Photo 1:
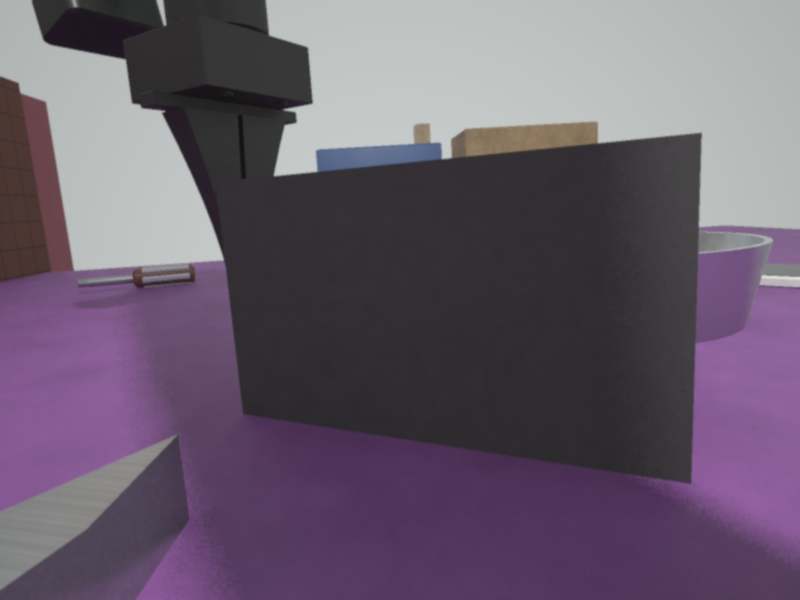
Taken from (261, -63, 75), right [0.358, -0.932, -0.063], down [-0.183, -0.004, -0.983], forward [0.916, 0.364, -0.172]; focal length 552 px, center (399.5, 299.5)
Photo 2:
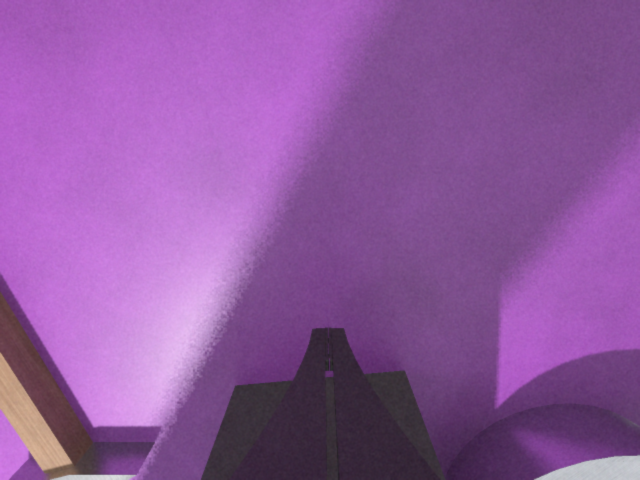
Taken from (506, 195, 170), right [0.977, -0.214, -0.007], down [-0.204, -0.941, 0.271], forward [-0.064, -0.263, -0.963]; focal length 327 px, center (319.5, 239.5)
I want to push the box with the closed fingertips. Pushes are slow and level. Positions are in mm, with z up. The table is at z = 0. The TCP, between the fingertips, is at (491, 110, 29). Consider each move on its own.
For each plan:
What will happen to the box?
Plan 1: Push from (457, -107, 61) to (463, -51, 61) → It slides along with almost no turn.
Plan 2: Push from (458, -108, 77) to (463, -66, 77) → It slides along with almost no turn.
